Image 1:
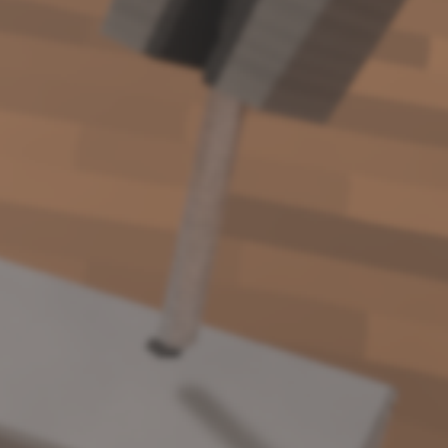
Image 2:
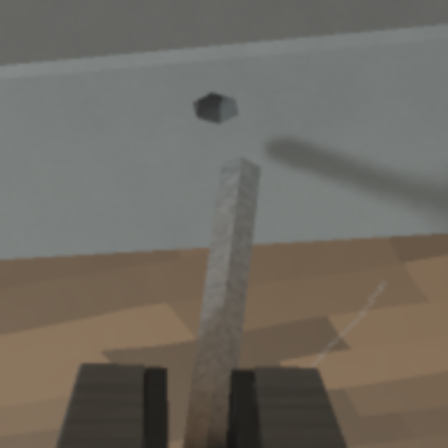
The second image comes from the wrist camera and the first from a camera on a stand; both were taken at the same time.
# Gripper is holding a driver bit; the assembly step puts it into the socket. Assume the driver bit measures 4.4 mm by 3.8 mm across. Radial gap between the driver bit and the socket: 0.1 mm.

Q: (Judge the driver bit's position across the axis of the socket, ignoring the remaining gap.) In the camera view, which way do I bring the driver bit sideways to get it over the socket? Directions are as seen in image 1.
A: To the left
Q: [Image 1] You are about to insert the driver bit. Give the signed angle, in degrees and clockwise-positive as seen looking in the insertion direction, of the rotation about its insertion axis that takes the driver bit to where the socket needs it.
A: -13.1°
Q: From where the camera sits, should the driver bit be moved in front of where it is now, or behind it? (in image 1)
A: behind
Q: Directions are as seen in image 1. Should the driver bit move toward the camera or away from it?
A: away
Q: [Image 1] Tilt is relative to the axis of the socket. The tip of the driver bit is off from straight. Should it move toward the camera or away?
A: away
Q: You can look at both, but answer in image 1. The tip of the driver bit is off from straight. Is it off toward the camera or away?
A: toward
